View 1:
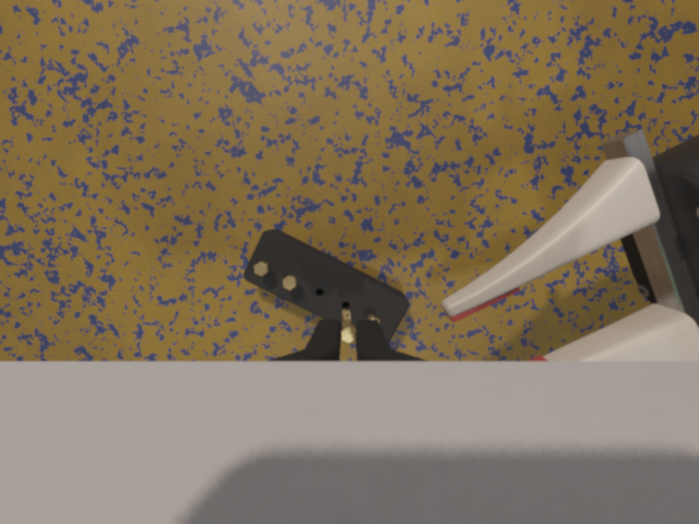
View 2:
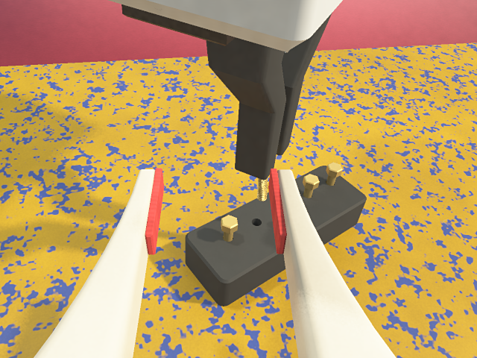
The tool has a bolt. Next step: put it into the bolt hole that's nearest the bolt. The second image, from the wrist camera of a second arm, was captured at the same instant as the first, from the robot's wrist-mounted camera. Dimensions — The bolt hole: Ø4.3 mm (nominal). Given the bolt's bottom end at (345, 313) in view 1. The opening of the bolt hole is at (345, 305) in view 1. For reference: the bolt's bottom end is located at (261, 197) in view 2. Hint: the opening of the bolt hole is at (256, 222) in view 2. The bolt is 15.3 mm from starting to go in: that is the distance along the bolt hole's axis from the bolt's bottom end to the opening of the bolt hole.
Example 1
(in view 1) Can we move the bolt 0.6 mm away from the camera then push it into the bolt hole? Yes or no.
No. Swing the bolt's tail end 3° left and 3° towards the camera, pivoting on its tip. Then make that move, and guide it straight in.
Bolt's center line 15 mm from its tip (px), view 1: (347, 325)
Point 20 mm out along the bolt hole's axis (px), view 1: (345, 317)
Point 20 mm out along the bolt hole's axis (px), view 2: (262, 188)
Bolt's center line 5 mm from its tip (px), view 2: (262, 189)
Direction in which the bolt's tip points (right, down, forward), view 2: [0.00, 0.72, 0.69]
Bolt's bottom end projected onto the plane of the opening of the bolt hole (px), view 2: (257, 223)
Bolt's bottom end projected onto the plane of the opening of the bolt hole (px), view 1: (346, 304)
